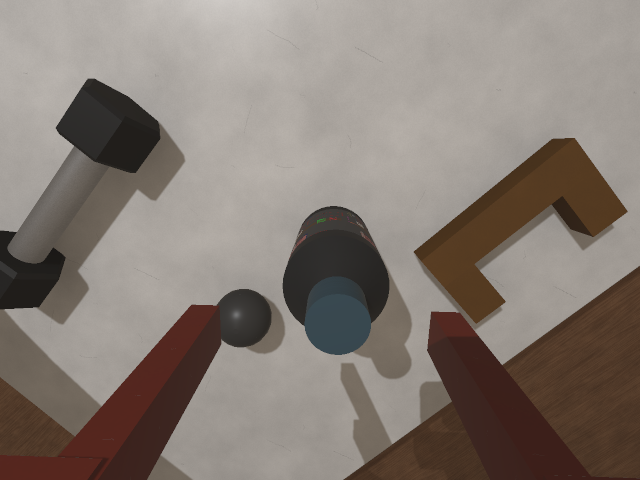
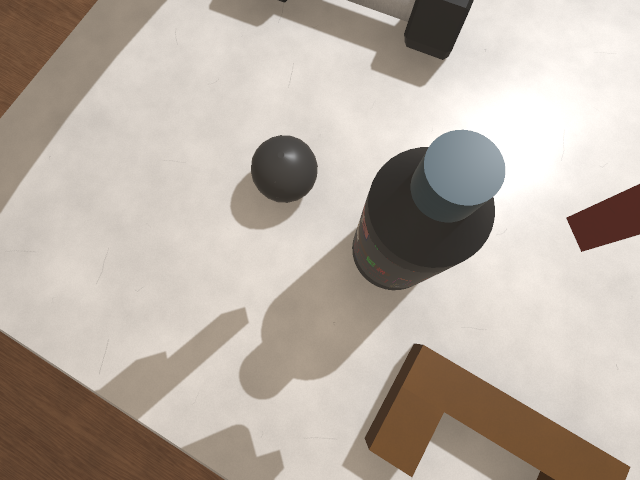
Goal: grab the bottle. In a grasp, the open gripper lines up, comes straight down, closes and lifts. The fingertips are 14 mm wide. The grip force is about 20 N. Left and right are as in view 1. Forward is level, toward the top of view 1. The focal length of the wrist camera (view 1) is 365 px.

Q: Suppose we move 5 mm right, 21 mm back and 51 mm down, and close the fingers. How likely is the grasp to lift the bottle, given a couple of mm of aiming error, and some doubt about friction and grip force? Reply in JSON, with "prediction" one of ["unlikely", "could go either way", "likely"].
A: {"prediction": "likely"}
